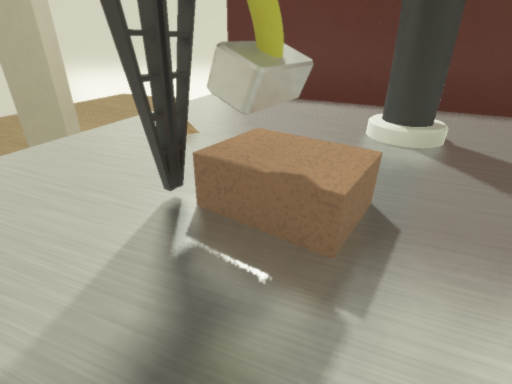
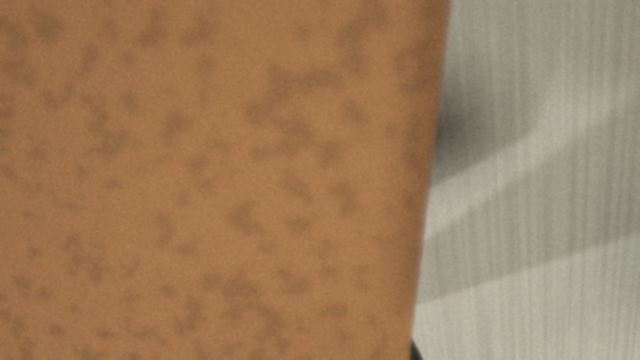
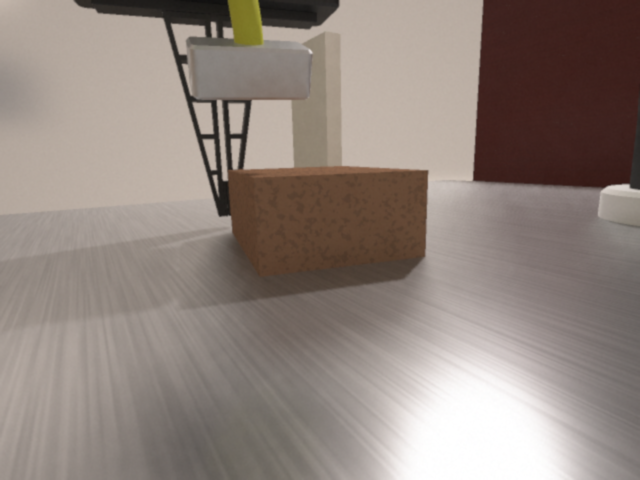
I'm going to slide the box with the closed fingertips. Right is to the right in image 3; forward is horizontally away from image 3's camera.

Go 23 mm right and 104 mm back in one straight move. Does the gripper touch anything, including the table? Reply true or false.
true
